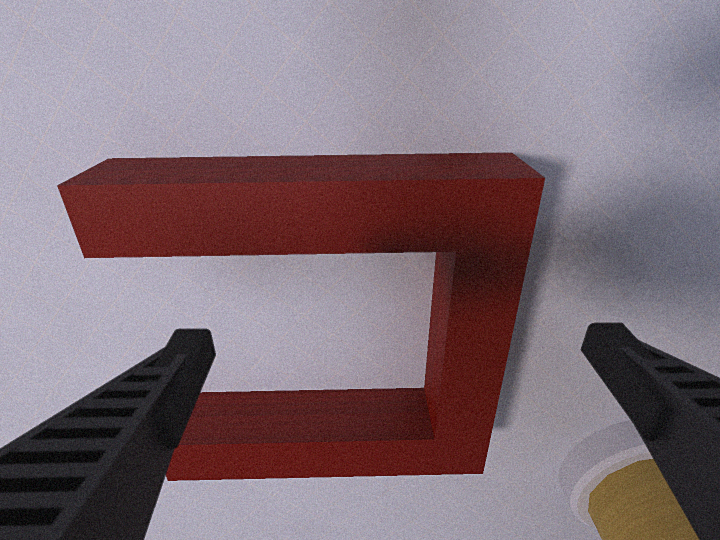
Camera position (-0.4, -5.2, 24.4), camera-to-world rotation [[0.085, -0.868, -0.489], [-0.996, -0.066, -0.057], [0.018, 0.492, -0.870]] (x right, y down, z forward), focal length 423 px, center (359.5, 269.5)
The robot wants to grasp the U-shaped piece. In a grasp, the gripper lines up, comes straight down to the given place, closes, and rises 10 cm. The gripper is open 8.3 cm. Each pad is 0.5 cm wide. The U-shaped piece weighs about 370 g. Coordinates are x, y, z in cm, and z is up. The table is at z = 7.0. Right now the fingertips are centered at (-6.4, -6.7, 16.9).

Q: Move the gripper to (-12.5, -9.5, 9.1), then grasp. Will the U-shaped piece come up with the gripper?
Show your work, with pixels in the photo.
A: Open fingertips: (335, 340) and (515, 337)
Their height above the table: 2.1 cm
Way in: clear.
The fingers overlap it by 1.4 cm from their tips.
Width at the pads: 2.7 cm
Once gripped, the pads press on it head-on.
Weight: about 370 g
Center of mass: (354, 335), 5.4 cm horizontally from the middle of where it's gripped
The pads can hold that.
Answer: Yes

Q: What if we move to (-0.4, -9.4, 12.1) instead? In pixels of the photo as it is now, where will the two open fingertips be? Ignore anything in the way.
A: (354, 44) and (674, 42)
